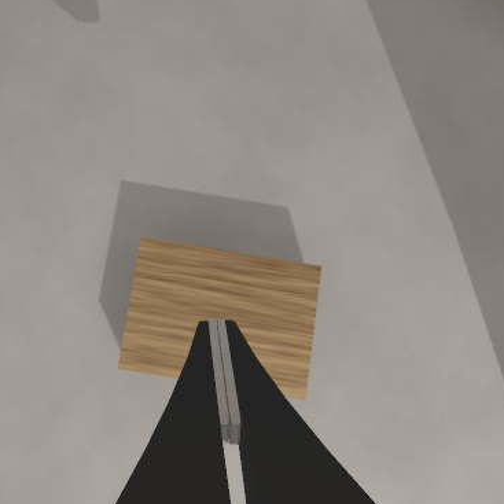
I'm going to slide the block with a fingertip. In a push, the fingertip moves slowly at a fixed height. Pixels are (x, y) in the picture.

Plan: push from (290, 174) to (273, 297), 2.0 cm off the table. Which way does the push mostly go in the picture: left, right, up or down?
down

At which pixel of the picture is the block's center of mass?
(218, 314)

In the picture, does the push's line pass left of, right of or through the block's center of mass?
Right of it

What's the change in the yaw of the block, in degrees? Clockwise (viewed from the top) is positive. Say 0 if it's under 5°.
22
